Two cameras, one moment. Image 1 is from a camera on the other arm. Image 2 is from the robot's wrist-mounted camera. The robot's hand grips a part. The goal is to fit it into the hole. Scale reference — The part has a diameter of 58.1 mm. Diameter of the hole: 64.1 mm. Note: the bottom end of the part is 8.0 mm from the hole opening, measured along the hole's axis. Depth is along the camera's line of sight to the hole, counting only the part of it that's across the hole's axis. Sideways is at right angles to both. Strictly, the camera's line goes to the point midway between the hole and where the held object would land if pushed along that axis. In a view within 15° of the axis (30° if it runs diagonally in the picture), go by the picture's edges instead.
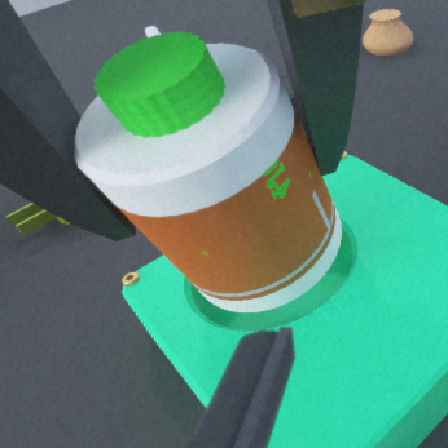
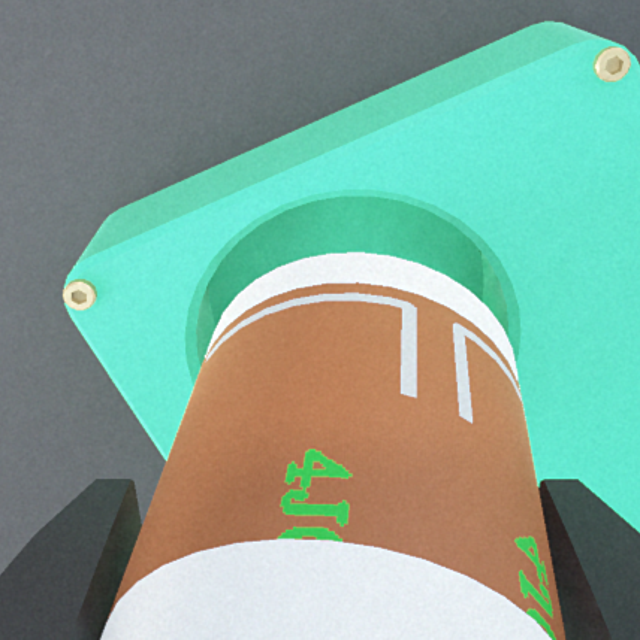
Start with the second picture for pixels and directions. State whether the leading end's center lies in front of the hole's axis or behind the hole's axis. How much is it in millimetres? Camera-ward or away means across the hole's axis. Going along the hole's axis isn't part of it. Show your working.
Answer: The second picture: leading end at (360, 373), hole at (353, 346)
The first picture: leading end at (269, 246), hole at (272, 259)
Let g be the gap along the axis, d the offset away from the second picture's camera, and s the offset to the right in the second picture
s ≈ 0.7 mm
In the second picture it looks 5.1 mm out along the axis: 0.54 g + 0.84 d = 5.1
In the first picture it looks 5.2 mm out along the axis: 0.74 g - 0.67 d + 0.04 s = 5.2
Solving: g = 7.9 mm, d = 1.0 mm
Answer: Behind, 1.0 mm

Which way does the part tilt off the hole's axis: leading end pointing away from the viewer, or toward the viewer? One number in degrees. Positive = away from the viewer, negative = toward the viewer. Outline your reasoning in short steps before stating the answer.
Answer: If it were straight, the part would be seen about 35° from end-on
It's seen about 43° from end-on
Its rear end leans 43 - 35 = 8° away from the viewer, so its leading end points toward the viewer
Answer: -8

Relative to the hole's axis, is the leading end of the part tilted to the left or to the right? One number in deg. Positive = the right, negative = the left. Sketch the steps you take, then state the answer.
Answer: Leading end at (360, 373)
30 mm back along its center line: (348, 506)
If it were straight, that would be at (375, 486)
The difference has a component of 29.8 px to the left
At about 6.44 px/mm, that's 29.8 / 6.44 = 4.6 mm
Its rear end leans asin(4.6 / 30) = 9° that way, so its leading end points to the right
Answer: 9

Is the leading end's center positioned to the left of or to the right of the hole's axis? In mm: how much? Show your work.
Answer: Leading end at (360, 373), hole at (353, 346)
Gap along the axis ≈ 8.0 mm
Pushed straight in, it lands at (357, 350)
Its miss has a component of 3.2 px to the right
Scale that way ≈ 4.93 px/mm
Offset = 3.2 / 4.93 = 0.6 mm
Answer: Right, 0.6 mm
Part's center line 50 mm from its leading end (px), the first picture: (209, 155)
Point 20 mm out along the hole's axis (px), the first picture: (258, 222)
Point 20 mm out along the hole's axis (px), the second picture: (361, 408)
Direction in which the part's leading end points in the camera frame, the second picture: [0.10, -0.48, 0.87]
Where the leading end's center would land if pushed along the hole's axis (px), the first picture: (274, 260)

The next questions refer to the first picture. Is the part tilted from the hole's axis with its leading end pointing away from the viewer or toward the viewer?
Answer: Away

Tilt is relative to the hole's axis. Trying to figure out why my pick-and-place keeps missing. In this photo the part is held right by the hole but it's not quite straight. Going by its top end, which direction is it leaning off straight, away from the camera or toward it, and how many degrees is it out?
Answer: Toward the camera, 8°
